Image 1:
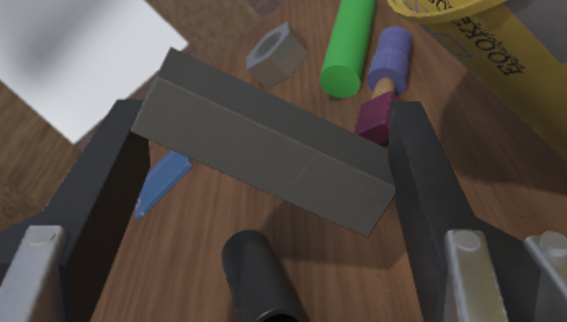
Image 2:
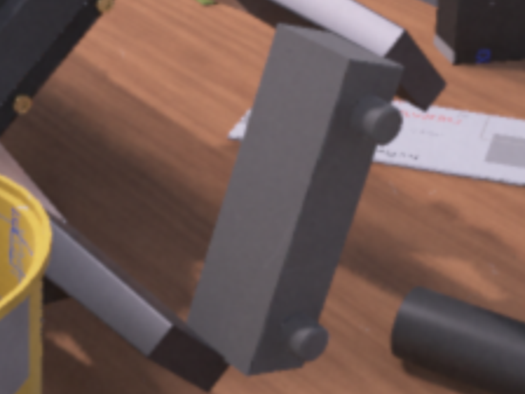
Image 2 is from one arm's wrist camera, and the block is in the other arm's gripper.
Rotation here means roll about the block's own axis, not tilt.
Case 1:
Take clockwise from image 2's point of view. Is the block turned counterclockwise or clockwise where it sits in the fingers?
Counterclockwise
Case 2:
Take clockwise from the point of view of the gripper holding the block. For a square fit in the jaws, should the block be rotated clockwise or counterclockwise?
Counterclockwise
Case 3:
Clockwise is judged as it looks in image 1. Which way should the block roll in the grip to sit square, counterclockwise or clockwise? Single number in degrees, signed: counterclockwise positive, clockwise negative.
28
